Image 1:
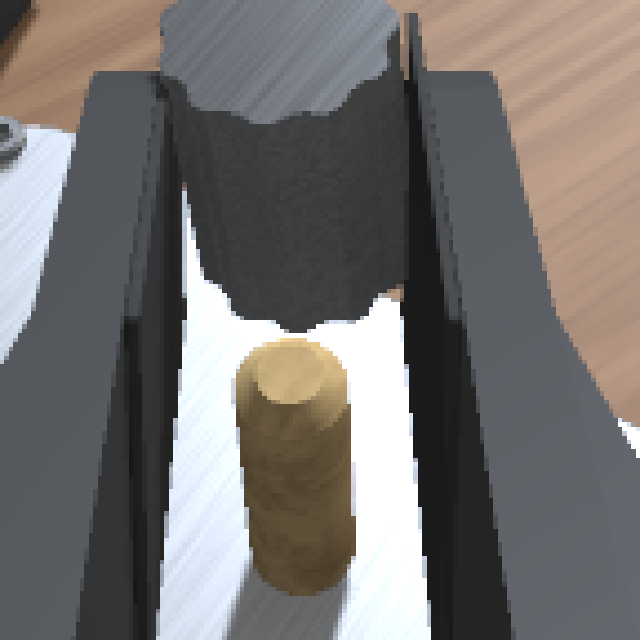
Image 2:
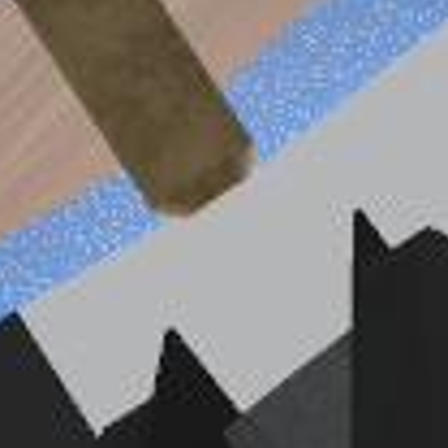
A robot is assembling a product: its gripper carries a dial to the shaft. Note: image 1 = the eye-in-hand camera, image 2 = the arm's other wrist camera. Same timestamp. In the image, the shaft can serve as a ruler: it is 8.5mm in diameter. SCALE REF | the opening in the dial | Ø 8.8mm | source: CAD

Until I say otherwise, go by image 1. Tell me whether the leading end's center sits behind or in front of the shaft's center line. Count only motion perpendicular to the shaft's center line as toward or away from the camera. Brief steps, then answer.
Image 1: leading end at (307, 239), shaft at (290, 373)
Image 2: leading end at (308, 365), shaft at (217, 199)
Let g be the gap along the axis, d the offset away from image 1's camera, and s the offset to the right in image 1
s ≈ 1.8 mm
In image 1 it looks 8.7 mm out along the axis: 0.55 g + 0.84 d - 0.01 s = 8.7
In image 2 it looks 12.9 mm out along the axis: 1.0 g + 0.06 d + 0.02 s = 12.9
Solving: g = 12.7 mm, d = 2.0 mm
Final answer: Behind
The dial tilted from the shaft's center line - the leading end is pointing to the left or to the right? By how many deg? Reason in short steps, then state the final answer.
Leading end at (307, 239)
20 mm back along its center line: (277, 38)
If it were straight, that would be at (295, 39)
The difference has a component of 17.3 px to the left
At about 16.18 px/mm, that's 17.3 / 16.18 = 1.1 mm
Its rear end leans asin(1.1 / 20) = 3° that way, so its leading end points to the right
Final answer: Right, 3 degrees
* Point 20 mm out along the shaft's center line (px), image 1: (276, 198)
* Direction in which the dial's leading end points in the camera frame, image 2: [-0.60, -0.79, 0.11]
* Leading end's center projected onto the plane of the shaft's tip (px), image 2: (206, 209)
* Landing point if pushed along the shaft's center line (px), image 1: (313, 347)
